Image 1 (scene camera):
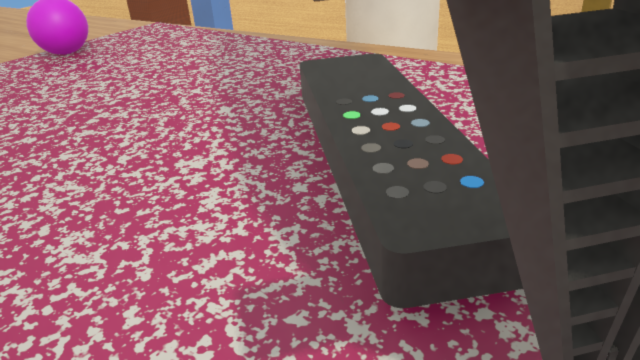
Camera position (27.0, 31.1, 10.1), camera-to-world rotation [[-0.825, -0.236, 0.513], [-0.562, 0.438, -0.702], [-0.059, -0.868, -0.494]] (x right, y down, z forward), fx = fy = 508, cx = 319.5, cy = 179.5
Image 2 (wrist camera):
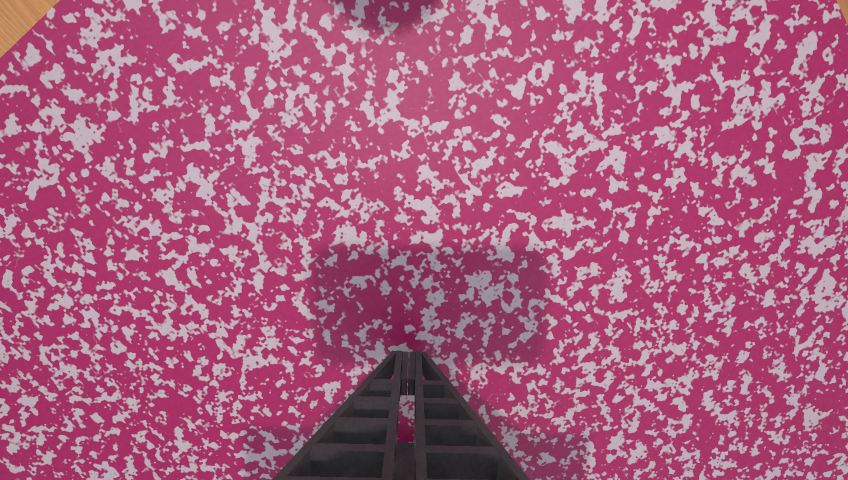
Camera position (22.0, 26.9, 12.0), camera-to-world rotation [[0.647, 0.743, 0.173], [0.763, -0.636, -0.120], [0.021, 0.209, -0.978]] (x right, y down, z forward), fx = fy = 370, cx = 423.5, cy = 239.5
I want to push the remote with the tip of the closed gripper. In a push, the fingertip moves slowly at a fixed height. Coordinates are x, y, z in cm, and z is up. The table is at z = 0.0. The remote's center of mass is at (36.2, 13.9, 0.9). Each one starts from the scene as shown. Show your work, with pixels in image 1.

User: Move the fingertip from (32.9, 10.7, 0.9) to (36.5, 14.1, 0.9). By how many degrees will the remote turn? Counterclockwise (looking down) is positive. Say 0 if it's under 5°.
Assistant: Center of mass: (382, 136)
Path: (486, 123) to (373, 138)
The line of the push goes through the center of mass.
That leaves almost no lever to turn it.
Answer: 0

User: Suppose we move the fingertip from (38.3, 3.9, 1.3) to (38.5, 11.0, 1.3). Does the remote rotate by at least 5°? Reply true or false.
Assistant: Center of mass: (382, 136)
Path: (433, 58) to (369, 97)
Looking along the push, its line passes 2.3 cm right of the center of mass.
Pushing on the right turns it counterclockwise.
Answer: true

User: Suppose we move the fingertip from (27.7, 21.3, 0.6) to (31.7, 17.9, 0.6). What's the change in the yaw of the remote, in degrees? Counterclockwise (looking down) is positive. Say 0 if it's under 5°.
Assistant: Center of mass: (382, 136)
Path: (556, 340) to (448, 221)
Looking along the push, its line passes 0.1 cm left of the center of mass.
That leaves almost no lever to turn it.
Answer: 0
